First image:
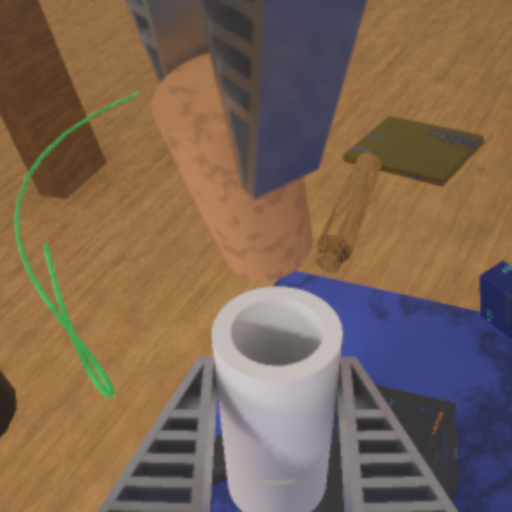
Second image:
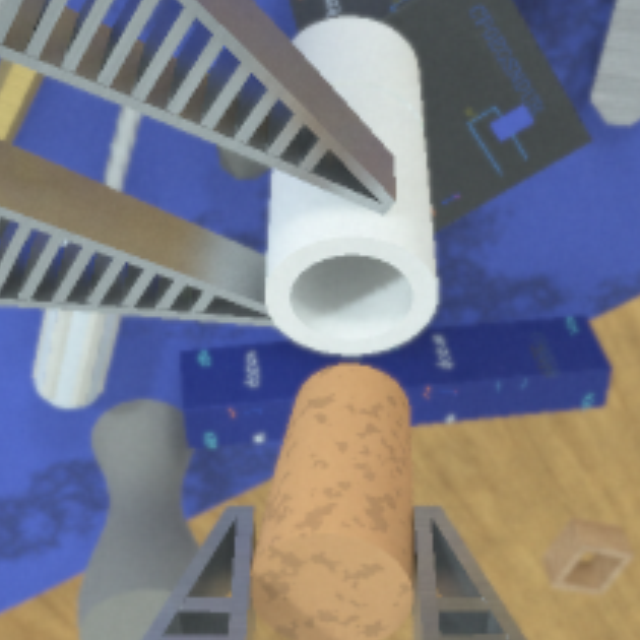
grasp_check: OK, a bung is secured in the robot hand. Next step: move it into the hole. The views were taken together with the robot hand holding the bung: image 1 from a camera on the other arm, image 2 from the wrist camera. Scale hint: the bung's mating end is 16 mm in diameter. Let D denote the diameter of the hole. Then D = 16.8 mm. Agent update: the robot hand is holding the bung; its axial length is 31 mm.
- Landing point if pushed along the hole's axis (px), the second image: (350, 290)
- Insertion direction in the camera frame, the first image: [0.00, 0.71, 0.71]
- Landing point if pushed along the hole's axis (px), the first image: (269, 334)
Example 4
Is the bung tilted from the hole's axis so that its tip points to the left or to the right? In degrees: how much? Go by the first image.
Right, 11 degrees
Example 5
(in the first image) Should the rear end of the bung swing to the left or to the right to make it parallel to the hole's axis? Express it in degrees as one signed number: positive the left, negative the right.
-11
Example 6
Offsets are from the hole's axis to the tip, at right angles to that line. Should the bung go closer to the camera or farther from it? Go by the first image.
Farther
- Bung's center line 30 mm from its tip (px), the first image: (220, 97)
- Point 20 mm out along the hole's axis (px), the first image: (277, 243)
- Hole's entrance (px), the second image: (351, 298)
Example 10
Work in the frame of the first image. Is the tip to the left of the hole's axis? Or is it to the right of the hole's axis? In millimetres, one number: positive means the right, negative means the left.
-1
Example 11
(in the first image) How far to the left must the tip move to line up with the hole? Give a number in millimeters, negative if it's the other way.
-1
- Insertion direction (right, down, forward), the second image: [-0.01, -0.80, 0.59]
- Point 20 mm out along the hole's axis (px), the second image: (352, 415)
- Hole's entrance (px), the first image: (277, 330)
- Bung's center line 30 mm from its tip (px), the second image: (331, 584)
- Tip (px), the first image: (268, 244)
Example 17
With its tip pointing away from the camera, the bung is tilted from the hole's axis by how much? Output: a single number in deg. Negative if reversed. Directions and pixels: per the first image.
+13
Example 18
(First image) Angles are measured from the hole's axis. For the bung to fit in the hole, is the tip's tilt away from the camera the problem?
Yes
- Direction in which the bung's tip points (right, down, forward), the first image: [0.19, 0.53, 0.83]
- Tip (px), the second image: (352, 411)
